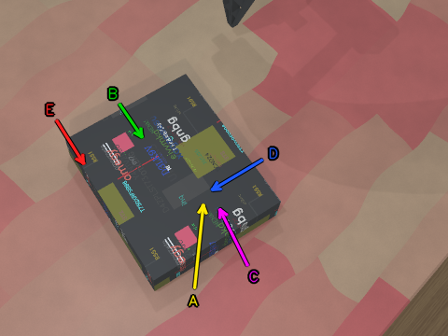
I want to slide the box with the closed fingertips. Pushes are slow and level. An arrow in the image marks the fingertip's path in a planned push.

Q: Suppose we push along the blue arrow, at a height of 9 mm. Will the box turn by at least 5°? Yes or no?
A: Yes
